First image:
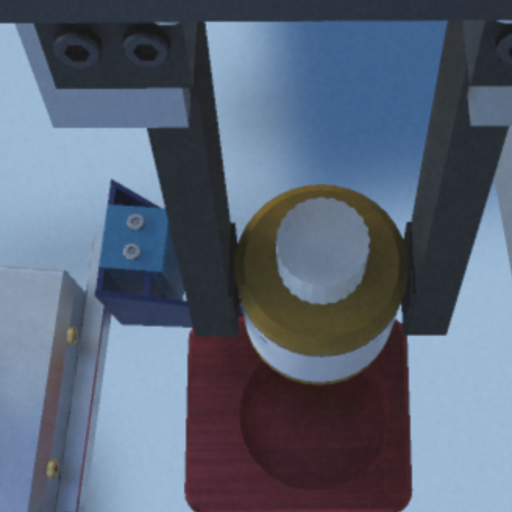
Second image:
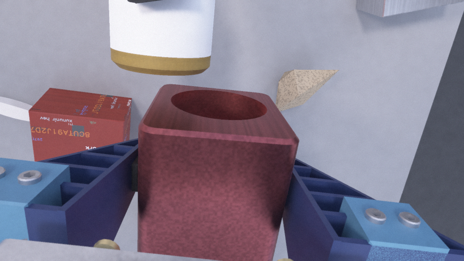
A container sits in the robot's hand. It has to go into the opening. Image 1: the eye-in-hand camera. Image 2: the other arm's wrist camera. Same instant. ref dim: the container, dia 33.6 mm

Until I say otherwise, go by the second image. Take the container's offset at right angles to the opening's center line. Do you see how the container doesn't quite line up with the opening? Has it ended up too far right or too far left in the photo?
It's ended up too far left.

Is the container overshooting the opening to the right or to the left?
left

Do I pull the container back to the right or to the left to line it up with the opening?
right

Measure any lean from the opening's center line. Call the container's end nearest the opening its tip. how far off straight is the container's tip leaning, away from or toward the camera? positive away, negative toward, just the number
-1.6°

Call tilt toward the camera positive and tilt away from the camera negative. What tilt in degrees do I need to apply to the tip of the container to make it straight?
-1.6°
